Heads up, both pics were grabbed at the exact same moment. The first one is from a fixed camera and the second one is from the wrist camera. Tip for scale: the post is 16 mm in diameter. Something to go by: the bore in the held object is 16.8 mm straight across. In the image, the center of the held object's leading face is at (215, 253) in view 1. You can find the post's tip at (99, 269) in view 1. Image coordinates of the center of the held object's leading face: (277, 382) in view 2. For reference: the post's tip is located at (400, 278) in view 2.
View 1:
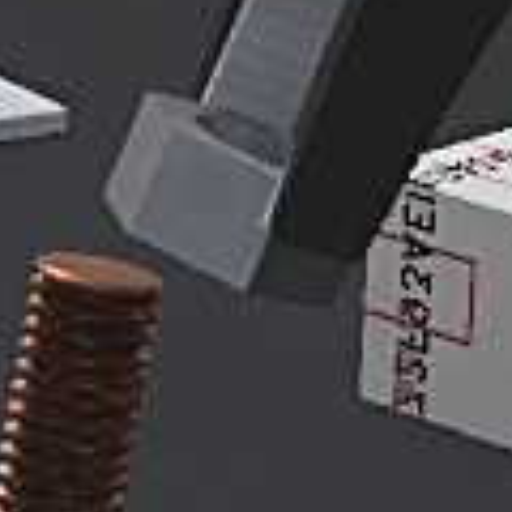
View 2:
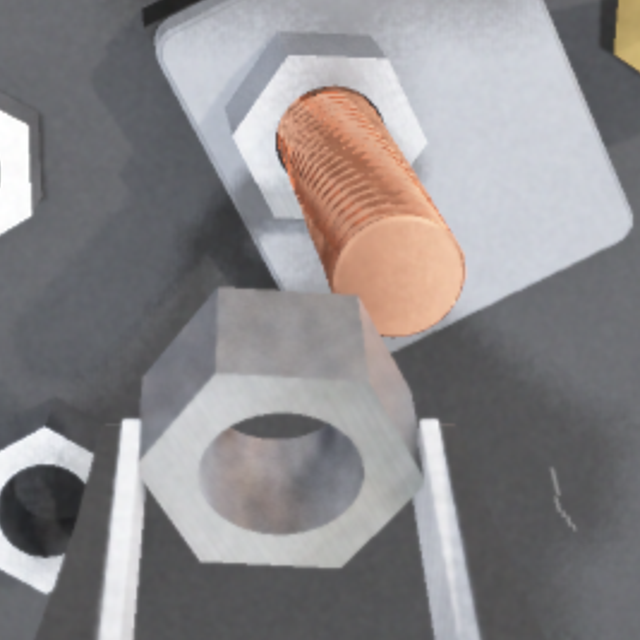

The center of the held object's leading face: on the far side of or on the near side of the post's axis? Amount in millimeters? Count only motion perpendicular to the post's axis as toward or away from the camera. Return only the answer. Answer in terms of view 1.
Near side, 11.4 mm
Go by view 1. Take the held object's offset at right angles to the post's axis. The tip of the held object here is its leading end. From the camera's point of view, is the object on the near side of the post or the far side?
The near side.
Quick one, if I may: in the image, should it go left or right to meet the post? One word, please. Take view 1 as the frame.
left
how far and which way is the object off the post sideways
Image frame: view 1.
12.9 mm right
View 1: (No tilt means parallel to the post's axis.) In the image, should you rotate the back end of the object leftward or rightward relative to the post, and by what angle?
Leftward, 12.6°
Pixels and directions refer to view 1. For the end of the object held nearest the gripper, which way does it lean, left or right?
right
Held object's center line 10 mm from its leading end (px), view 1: (249, 174)
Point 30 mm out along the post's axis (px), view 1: (143, 20)
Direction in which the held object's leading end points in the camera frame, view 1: [-0.38, 0.92, 0.11]
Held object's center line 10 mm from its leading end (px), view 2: (280, 449)
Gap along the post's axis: 6.7 mm
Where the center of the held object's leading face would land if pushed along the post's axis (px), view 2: (269, 352)
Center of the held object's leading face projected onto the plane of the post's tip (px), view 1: (205, 309)
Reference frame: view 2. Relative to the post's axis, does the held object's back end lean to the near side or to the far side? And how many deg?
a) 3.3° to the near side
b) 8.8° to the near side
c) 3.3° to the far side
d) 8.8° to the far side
d
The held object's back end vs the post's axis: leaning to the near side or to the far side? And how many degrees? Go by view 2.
Far side, 8.8°
